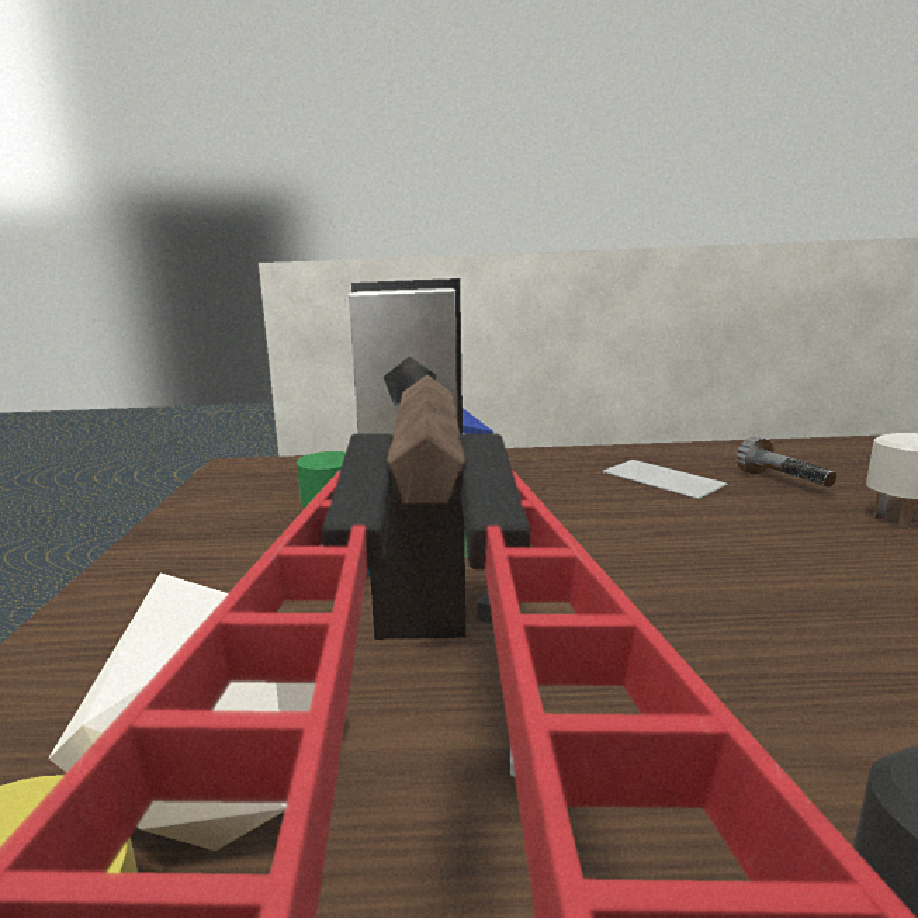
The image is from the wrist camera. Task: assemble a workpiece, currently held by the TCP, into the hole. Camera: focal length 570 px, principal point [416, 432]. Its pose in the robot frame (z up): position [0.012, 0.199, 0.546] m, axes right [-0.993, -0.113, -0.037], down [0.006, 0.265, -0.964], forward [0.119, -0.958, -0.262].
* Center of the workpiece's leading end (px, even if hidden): [427, 399]
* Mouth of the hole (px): [410, 384]
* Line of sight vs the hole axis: 11°
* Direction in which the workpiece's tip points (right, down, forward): [0.02, -0.26, 0.96]
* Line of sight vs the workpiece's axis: 12°
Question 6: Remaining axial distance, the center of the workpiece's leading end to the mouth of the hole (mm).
Hard to tell from nearly end-on: about 0 to 14 mm. A side view would settle it.
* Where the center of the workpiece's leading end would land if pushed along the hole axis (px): [427, 399]
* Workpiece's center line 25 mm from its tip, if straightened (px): [426, 421]
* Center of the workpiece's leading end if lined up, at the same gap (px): [410, 384]
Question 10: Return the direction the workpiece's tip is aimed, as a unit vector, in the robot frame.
[0.09, -1.00, 0.00]
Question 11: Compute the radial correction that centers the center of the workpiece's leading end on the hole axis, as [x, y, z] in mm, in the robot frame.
[4.5, 0.4, 4.4]
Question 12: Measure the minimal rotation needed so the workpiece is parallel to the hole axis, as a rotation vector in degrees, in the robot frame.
[0, 0, 0]
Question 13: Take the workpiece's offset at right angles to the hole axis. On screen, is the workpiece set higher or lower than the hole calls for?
lower
